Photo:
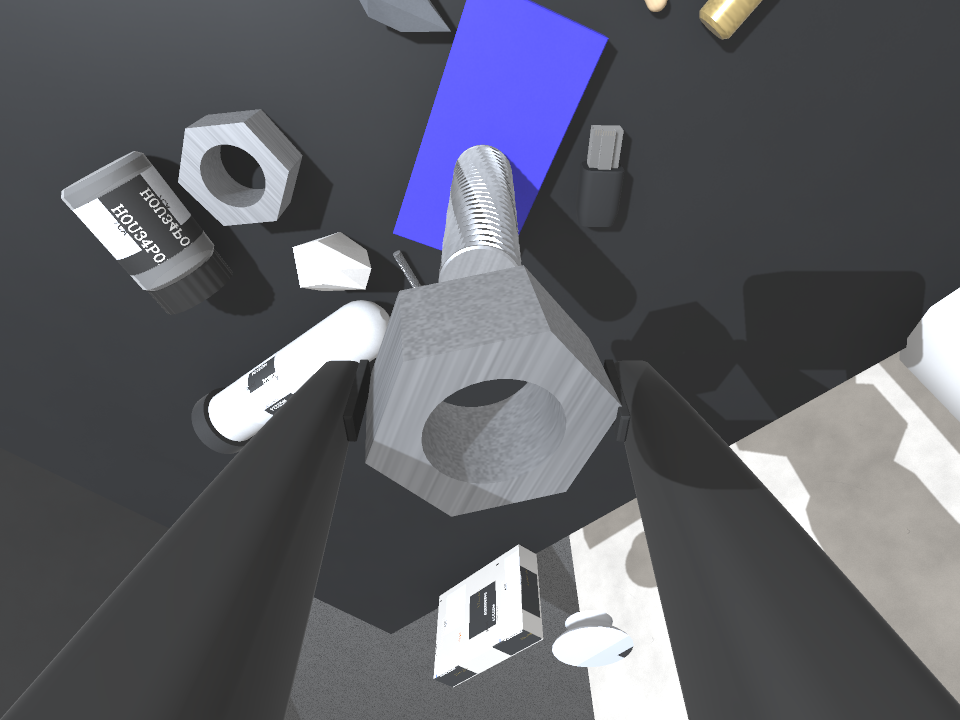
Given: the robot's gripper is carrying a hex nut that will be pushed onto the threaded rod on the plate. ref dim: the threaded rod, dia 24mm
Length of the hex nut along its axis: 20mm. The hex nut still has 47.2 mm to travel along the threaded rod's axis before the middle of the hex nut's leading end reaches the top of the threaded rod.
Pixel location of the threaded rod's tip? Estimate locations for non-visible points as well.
[480, 285]
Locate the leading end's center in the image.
[478, 360]
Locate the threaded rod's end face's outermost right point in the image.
[520, 286]
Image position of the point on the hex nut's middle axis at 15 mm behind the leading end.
[490, 413]
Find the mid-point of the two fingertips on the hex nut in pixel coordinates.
[486, 370]
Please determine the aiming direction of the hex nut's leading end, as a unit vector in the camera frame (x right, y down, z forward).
[-0.15, -0.61, 0.78]
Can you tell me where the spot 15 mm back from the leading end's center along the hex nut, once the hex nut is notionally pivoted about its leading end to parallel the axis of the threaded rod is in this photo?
[477, 412]
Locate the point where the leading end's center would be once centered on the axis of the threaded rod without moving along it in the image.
[478, 398]
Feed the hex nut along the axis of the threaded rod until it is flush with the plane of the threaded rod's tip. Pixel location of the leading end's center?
[480, 253]
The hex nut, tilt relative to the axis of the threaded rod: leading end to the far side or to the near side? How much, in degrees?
Near side, 1.3°
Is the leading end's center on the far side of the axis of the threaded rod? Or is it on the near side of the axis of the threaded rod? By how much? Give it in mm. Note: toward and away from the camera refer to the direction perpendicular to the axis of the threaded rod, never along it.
Near side, 9.6 mm
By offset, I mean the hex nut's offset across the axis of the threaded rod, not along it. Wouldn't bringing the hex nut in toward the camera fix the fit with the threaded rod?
No
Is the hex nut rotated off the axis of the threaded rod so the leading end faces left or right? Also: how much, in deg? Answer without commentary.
Left, 8.5°
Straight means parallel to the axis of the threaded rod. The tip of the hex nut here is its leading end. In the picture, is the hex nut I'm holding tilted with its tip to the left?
Yes
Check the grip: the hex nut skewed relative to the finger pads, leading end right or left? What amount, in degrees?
Left, 8.5°
